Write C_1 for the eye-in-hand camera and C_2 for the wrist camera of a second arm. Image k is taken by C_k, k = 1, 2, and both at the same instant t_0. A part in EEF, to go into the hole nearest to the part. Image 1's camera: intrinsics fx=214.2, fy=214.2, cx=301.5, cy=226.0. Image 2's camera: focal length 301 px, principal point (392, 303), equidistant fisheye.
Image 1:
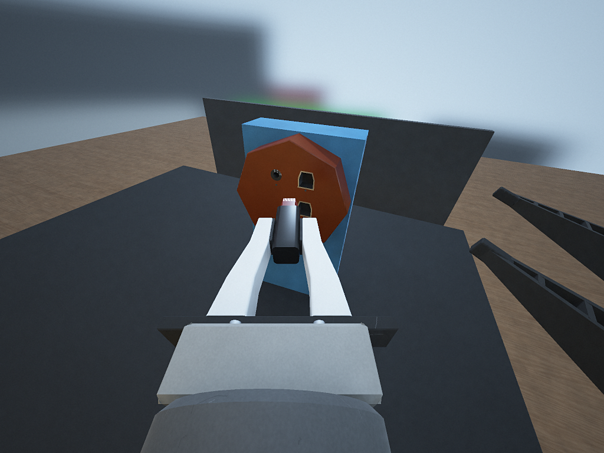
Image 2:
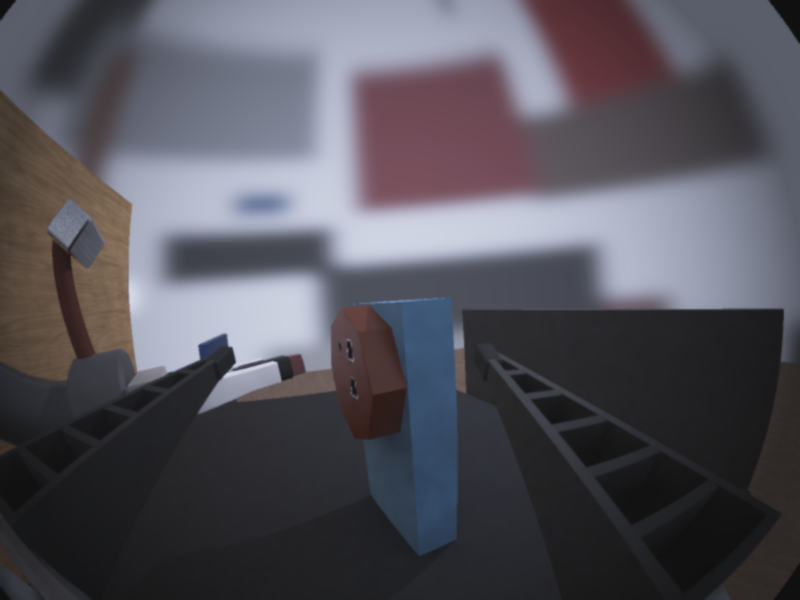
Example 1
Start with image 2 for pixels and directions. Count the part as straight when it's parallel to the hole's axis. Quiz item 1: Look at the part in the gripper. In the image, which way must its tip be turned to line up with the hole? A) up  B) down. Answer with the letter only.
B

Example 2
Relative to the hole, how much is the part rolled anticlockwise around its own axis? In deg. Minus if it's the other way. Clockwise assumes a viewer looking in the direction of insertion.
2

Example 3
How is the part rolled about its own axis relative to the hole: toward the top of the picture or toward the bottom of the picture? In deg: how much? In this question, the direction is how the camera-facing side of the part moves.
2 deg up

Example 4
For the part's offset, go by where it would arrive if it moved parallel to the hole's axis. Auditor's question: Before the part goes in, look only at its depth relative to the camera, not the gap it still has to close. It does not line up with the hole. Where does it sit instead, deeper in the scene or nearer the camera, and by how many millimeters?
Deeper in the scene, 2.0 mm

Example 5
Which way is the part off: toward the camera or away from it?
Away from the camera, 2.0 mm.

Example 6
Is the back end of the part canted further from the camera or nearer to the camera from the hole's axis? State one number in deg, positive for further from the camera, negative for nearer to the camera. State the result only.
-17

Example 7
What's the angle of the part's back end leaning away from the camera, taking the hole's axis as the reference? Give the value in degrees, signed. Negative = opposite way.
-17
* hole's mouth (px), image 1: (306, 180)
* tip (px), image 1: (289, 205)
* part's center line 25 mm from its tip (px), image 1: (288, 226)
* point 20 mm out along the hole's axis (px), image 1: (299, 189)
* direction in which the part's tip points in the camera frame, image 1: [0.00, -0.66, 0.75]
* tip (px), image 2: (300, 362)
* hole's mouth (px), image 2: (349, 350)
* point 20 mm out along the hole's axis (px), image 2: (325, 353)
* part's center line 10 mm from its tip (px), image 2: (289, 365)
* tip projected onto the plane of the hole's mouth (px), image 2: (349, 355)
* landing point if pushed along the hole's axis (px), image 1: (304, 185)
